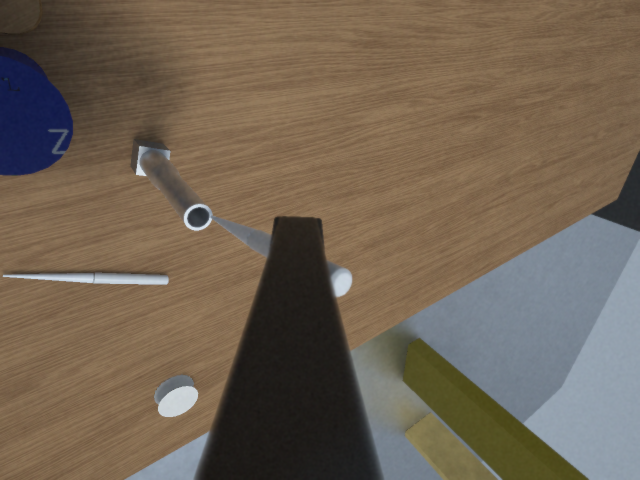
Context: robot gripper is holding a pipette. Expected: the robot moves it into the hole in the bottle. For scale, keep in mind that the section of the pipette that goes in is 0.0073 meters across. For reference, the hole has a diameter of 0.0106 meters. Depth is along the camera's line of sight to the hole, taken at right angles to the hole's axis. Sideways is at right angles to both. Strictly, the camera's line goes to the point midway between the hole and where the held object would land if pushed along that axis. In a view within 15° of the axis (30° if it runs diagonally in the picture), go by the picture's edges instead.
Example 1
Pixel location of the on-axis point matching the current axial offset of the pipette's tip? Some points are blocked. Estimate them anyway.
(200, 219)

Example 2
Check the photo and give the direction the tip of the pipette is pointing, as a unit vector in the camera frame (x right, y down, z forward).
[-0.57, -0.22, 0.79]

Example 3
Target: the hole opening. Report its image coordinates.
(198, 217)

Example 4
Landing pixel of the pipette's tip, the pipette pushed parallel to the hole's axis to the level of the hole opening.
(210, 215)

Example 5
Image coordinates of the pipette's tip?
(211, 217)

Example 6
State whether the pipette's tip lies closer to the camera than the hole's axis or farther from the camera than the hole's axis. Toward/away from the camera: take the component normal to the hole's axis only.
farther

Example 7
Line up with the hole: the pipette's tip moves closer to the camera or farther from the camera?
closer

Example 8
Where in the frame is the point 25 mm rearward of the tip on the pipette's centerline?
(231, 227)

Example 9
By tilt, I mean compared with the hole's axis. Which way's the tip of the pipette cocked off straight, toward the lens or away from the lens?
Away

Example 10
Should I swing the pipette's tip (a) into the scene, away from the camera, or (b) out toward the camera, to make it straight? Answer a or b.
b

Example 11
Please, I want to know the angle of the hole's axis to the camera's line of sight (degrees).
30

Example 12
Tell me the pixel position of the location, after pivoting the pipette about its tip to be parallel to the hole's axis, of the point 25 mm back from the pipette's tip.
(232, 239)
